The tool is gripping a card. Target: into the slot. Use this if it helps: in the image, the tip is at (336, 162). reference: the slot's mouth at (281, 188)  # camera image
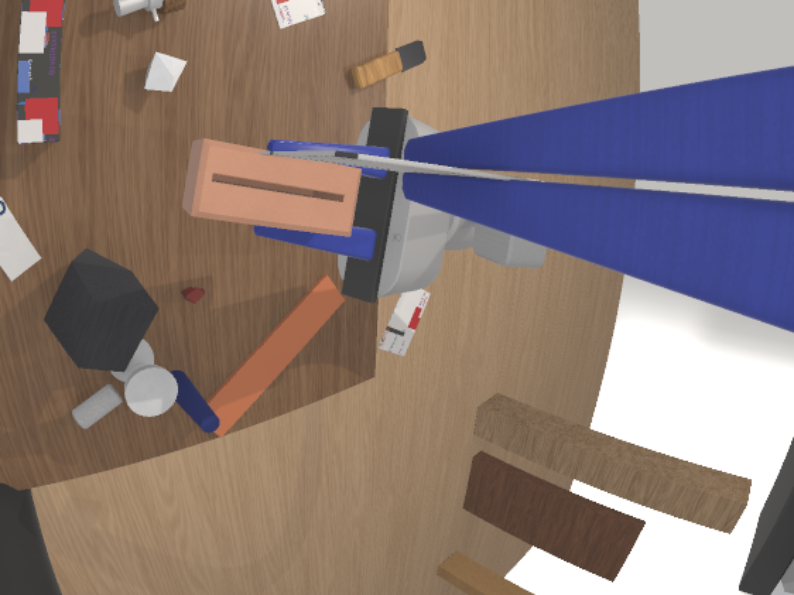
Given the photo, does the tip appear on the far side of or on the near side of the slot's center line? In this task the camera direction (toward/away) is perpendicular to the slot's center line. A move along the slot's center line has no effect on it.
Far side

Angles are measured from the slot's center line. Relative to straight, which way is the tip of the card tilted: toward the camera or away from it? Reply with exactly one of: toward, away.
away

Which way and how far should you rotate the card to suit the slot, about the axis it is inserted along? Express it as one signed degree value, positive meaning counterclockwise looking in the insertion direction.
-3.4°

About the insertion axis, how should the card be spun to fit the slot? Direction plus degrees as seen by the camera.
CW 3.4°

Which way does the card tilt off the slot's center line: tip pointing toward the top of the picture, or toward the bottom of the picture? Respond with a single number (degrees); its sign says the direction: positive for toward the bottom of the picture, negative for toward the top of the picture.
-1.3

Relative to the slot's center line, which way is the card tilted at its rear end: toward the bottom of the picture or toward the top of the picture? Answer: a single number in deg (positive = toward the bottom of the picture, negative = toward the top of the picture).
1.3

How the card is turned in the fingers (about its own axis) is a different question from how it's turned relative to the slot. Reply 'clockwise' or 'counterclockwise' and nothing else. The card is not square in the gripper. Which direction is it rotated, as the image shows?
clockwise

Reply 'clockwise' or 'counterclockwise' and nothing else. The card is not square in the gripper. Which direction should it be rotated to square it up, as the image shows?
counterclockwise
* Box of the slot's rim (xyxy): [212, 173, 344, 202]
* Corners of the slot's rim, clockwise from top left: (213, 173), (344, 195), (343, 202), (212, 181)
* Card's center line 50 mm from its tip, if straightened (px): (419, 166)
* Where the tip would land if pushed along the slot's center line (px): (305, 161)
